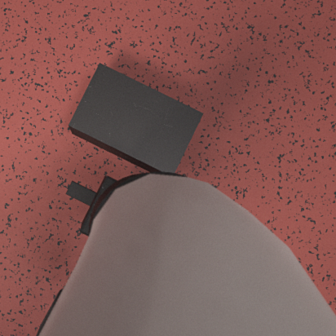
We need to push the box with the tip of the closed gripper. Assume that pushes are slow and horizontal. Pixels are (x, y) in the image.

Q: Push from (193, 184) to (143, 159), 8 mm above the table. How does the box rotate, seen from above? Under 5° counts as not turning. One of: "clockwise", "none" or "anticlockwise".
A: clockwise
